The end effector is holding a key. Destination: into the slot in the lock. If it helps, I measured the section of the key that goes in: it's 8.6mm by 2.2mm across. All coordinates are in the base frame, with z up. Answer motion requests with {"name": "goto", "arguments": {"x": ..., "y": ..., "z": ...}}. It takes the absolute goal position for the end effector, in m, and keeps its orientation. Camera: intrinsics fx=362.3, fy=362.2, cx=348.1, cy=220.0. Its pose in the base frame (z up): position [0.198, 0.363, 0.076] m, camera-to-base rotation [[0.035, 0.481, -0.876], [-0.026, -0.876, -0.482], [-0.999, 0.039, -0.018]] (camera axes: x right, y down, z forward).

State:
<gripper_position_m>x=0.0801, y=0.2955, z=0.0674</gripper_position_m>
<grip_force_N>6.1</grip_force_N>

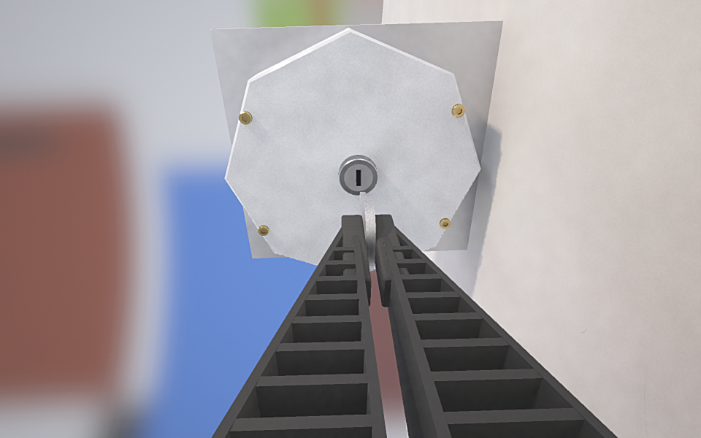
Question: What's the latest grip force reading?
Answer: 6.1 N

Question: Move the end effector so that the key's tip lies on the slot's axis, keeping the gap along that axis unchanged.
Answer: {"name": "goto", "arguments": {"x": 0.0801, "y": 0.2937, "z": 0.0673}}

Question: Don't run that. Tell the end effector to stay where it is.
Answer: {"name": "goto", "arguments": {"x": 0.0801, "y": 0.2955, "z": 0.0674}}
